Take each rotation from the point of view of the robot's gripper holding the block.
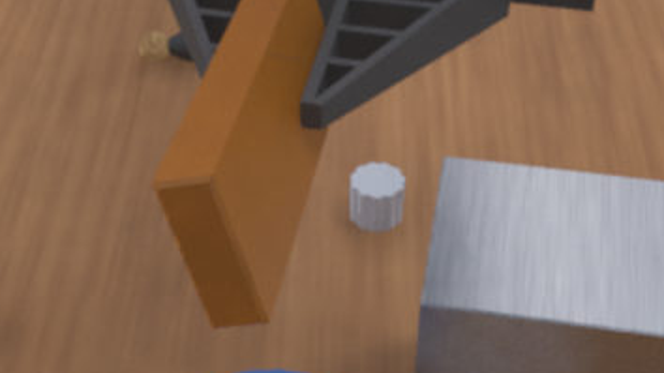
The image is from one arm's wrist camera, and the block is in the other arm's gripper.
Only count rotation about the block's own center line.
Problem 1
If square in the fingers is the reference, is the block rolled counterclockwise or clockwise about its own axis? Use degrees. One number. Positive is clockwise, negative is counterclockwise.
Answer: 17
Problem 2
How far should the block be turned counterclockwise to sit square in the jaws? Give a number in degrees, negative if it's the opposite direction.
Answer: 17
